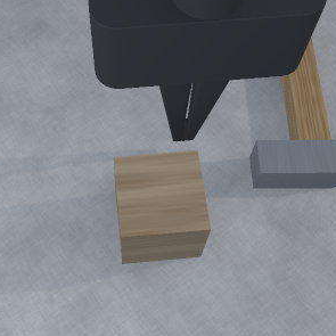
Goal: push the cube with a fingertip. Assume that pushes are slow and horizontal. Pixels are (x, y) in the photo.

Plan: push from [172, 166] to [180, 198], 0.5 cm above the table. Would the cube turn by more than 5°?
Yes.
